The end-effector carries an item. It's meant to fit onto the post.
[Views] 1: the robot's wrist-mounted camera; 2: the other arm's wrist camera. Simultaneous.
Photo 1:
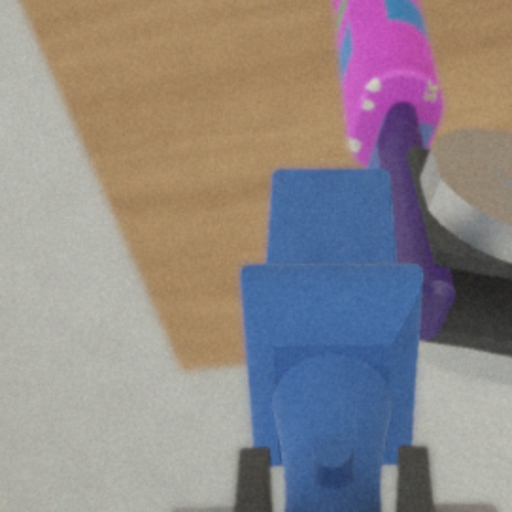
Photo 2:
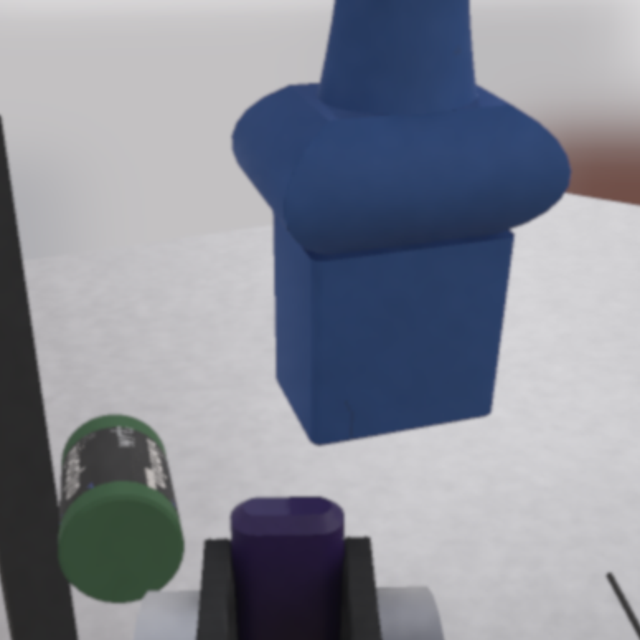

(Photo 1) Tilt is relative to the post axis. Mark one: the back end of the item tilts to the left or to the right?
left

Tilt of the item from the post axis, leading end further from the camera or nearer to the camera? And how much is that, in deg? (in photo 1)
Further, 1°

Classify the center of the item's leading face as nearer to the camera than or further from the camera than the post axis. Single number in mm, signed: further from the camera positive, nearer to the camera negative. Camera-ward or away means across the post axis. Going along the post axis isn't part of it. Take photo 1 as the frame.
-12.7

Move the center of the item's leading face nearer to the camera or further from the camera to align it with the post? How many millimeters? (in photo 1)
Further, 12.7 mm

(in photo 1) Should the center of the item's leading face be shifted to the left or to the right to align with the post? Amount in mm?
Right, 9.1 mm

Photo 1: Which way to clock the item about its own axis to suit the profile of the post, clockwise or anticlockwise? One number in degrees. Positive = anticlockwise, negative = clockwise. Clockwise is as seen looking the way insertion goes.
-16

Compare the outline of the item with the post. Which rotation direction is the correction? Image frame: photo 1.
Clockwise
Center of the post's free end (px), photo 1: (430, 317)
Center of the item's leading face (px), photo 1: (331, 235)
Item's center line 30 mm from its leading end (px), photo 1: (332, 447)
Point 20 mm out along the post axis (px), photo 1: (453, 450)
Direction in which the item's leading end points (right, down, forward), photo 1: [-0.04, -0.65, 0.76]
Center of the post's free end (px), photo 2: (287, 505)
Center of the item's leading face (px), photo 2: (381, 397)
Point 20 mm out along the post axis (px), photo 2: (284, 259)
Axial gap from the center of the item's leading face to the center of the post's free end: 0.4 mm
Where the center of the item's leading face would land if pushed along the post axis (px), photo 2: (380, 401)
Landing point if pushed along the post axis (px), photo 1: (331, 233)
